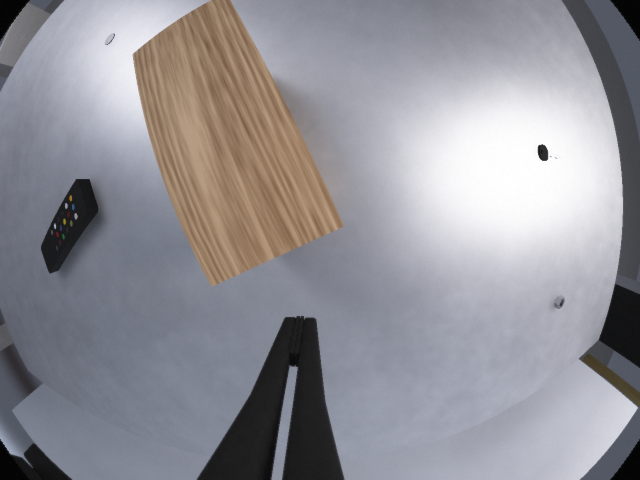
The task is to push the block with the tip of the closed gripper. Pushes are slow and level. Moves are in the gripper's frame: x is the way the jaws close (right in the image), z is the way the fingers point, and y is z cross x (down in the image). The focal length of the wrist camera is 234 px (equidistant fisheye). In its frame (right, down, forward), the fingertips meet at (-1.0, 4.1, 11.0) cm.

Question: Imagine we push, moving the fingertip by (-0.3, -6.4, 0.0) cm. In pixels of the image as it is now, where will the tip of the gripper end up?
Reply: (292, 187)

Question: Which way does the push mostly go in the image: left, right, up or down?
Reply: up

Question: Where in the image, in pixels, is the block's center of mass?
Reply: (241, 135)

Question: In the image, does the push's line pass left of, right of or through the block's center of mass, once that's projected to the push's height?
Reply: Right of it

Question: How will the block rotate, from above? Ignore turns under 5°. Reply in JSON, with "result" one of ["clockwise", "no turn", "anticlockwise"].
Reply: {"result": "anticlockwise"}

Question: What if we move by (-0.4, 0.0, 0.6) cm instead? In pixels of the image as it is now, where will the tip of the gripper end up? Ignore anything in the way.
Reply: (293, 316)

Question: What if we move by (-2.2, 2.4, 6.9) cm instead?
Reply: (281, 304)

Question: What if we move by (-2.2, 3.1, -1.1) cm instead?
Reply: (259, 378)

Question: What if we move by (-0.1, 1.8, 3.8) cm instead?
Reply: (303, 317)

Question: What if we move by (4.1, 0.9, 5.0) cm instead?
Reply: (365, 298)

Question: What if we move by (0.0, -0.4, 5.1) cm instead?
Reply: (306, 280)

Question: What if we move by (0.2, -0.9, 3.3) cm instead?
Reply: (307, 282)
